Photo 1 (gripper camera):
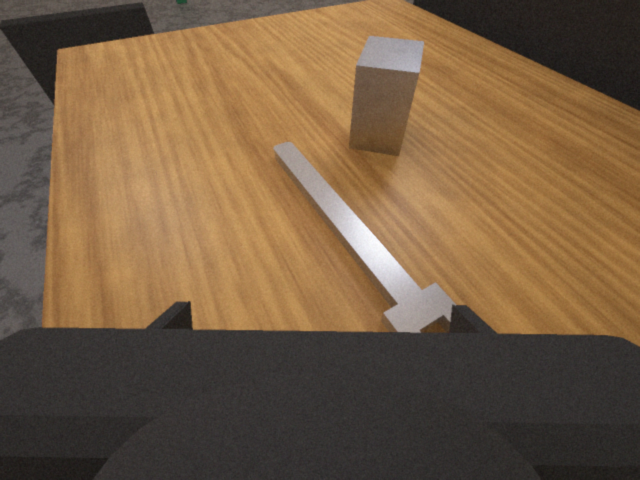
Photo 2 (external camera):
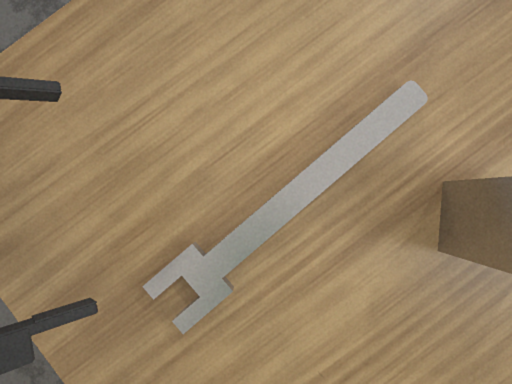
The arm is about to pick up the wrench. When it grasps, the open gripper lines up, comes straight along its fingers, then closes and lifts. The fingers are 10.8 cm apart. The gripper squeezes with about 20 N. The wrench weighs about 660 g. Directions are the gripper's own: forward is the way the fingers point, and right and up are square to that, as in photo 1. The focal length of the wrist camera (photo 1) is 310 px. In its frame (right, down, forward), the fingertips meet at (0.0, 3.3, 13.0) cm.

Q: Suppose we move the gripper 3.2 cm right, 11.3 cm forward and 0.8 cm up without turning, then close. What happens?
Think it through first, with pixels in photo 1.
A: Open fingertips: (293, 242) and (433, 244)
Their height above the table: 2.3 cm
Way in: clear.
Between the pads: nothing. They close 0.6 cm to the side of it.
Answer: The fingers miss it, and close on air.

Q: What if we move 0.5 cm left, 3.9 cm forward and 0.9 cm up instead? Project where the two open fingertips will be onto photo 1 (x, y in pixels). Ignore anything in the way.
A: (212, 269) and (414, 271)

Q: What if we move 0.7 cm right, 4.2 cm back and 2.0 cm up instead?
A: (147, 319) and (544, 324)

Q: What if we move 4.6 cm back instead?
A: (123, 391) and (517, 397)

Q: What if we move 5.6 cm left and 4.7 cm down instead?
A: (75, 411) and (314, 414)

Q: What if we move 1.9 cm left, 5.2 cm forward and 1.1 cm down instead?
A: (197, 295) and (380, 297)

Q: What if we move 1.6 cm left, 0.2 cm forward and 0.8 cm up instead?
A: (153, 297) and (410, 300)

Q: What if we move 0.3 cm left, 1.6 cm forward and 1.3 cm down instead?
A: (202, 326) and (427, 329)

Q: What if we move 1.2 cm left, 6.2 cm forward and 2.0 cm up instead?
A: (211, 240) and (391, 242)
